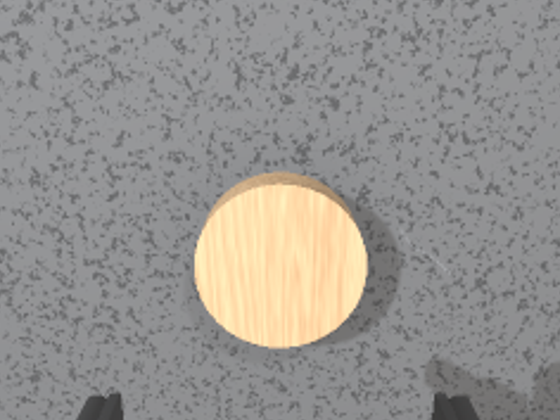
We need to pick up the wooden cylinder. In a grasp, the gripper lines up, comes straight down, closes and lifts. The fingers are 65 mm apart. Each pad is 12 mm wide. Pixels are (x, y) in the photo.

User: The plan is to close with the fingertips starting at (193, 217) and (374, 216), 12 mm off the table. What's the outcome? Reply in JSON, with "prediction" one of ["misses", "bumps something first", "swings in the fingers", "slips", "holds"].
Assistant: {"prediction": "holds"}
